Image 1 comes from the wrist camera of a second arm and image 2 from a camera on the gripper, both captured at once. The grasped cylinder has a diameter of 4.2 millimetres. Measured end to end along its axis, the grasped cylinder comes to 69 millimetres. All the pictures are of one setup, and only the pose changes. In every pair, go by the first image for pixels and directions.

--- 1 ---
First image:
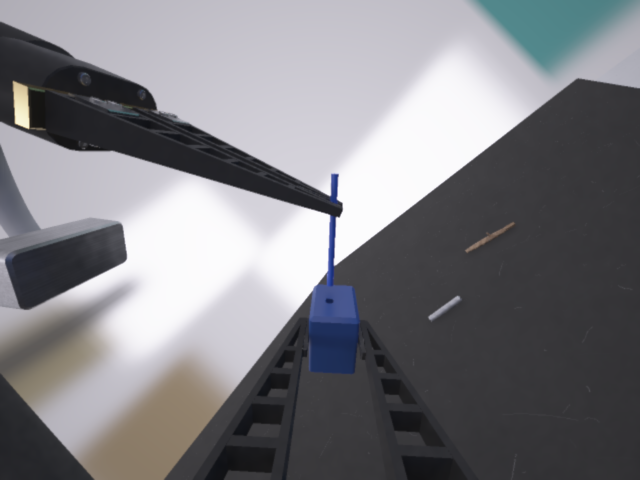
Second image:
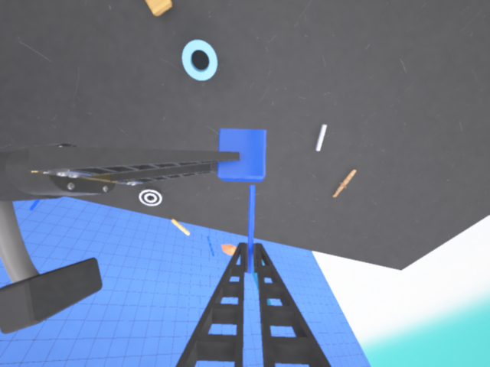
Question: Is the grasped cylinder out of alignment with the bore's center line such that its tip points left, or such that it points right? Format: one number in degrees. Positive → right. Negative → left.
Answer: 0
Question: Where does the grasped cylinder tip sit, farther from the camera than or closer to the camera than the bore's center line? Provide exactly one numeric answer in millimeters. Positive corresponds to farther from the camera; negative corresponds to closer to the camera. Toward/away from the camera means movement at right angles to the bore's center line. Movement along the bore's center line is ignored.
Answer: +10.9
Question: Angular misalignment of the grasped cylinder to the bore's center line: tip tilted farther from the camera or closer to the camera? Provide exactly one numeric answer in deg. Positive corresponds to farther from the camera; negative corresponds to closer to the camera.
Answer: 0

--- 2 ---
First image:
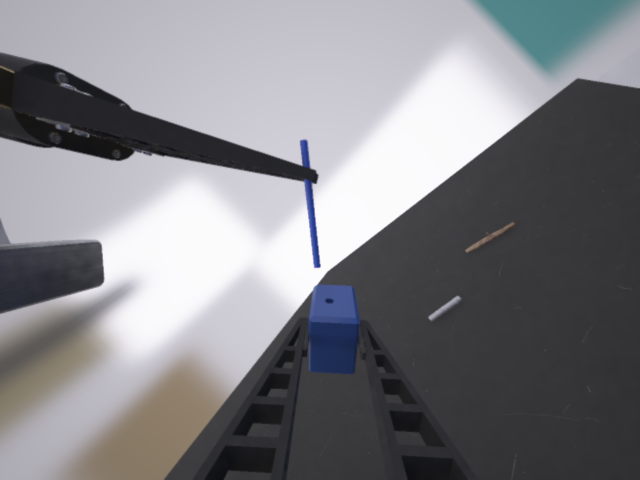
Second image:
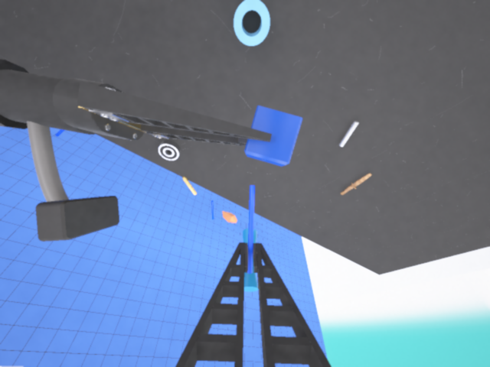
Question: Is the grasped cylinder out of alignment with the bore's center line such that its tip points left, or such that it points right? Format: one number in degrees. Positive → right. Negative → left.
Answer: +8
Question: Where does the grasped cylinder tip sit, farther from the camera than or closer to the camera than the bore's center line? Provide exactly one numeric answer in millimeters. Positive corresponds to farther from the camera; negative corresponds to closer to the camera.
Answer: -2.8
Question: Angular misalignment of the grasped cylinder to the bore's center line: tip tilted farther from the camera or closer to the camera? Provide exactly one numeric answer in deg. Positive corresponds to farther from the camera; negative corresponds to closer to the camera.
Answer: -15

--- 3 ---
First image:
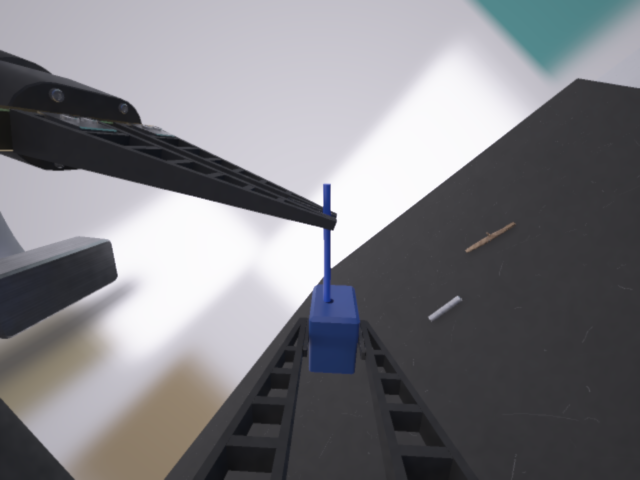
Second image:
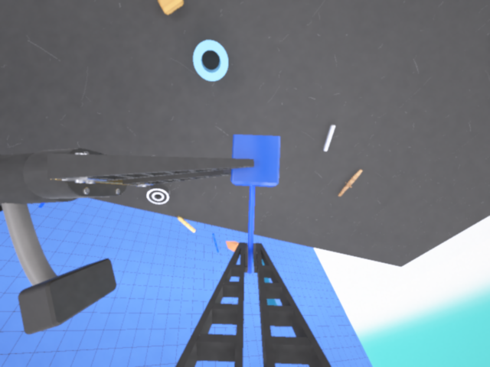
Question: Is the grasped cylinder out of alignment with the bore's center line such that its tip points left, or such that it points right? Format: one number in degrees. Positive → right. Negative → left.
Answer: +2
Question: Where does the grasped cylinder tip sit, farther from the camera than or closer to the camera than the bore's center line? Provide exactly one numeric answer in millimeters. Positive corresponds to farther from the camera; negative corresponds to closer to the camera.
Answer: +0.1
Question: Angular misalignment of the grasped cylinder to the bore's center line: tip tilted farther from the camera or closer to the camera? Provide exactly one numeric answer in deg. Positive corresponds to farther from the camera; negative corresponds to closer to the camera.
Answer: -1

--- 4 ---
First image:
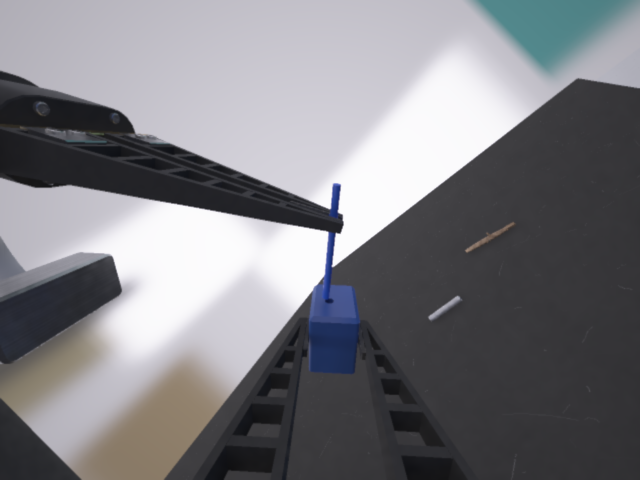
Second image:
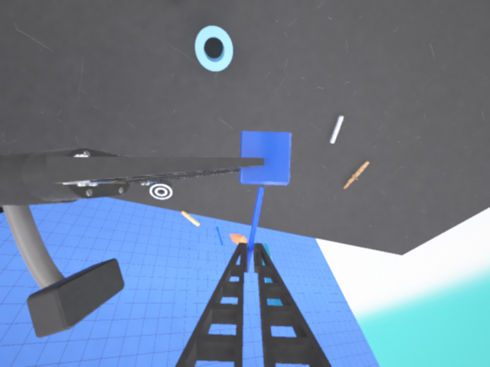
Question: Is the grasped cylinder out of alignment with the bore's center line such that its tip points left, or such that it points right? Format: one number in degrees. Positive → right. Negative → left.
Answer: -3
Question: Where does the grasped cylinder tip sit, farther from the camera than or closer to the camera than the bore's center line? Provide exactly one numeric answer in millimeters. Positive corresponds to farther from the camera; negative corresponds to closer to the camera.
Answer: +0.1
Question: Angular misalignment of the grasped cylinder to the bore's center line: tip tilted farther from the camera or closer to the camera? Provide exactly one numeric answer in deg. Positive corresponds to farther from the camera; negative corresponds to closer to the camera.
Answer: +8

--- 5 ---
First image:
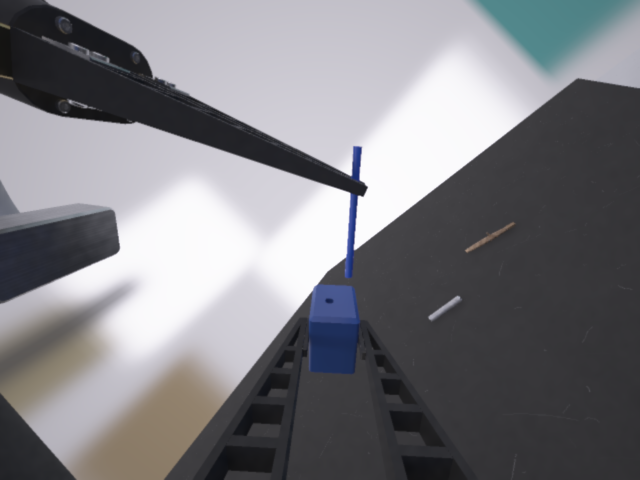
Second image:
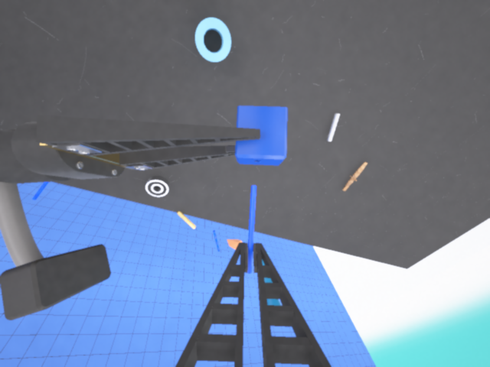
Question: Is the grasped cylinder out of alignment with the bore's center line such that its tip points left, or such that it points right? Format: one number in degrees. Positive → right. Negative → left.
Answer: 0
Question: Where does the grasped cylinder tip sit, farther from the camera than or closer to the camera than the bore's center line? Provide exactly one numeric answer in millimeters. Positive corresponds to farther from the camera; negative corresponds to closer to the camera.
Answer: -1.5
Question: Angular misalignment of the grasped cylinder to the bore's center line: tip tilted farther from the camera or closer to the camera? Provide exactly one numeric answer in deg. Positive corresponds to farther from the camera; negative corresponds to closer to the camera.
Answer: +1
